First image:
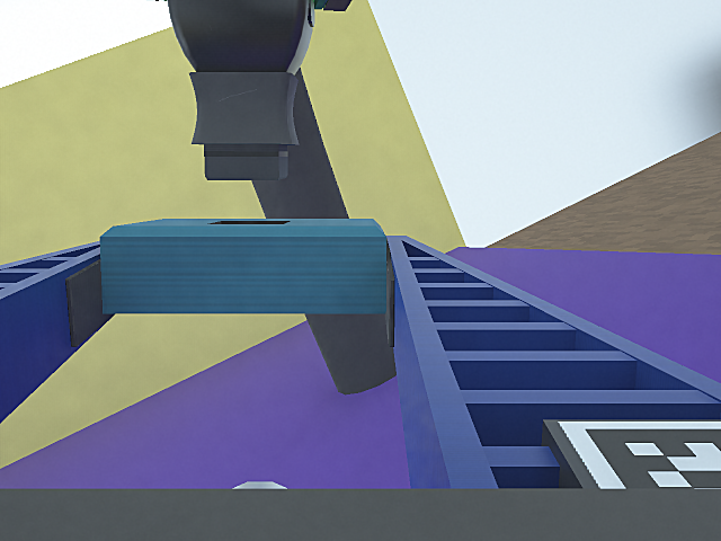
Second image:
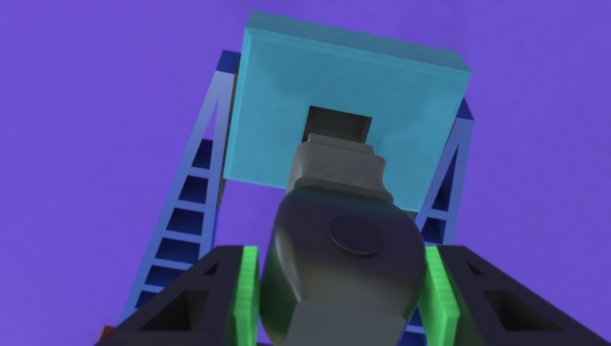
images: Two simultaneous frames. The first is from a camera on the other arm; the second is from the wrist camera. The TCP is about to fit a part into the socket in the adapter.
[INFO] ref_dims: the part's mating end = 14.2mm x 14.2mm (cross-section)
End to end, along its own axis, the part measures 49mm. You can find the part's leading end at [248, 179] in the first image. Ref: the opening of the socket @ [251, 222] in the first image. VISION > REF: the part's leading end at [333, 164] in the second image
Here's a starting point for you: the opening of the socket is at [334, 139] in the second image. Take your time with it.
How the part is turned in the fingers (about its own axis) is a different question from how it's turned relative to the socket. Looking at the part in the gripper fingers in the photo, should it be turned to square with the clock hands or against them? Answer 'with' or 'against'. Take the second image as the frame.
against
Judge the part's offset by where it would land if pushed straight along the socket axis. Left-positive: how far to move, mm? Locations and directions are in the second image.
-0.7 mm
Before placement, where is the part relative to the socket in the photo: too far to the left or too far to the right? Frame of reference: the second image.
It's too far to the left.
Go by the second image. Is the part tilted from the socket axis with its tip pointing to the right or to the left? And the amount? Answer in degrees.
Right, 1°
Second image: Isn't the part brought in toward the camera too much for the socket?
No
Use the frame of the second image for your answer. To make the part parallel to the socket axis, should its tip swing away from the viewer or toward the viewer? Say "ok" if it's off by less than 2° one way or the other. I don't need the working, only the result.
Away
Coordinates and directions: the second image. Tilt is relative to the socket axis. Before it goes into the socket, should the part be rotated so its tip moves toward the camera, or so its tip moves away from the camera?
It should be rotated so its tip moves away from the camera.
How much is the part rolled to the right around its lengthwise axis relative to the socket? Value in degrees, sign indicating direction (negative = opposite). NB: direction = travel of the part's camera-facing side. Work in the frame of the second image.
1
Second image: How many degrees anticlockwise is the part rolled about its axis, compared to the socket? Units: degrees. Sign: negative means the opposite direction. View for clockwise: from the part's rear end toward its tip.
-1
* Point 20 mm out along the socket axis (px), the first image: [249, 123]
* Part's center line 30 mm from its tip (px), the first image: [244, 23]
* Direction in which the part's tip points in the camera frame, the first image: [0.00, 0.99, 0.16]
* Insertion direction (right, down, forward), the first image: [0.00, 0.99, 0.11]
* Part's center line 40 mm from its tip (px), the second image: [340, 293]
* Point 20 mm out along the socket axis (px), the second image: [337, 183]
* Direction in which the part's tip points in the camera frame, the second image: [0.01, -0.54, 0.84]
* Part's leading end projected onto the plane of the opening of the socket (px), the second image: [331, 146]
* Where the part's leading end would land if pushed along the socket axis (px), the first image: [249, 222]
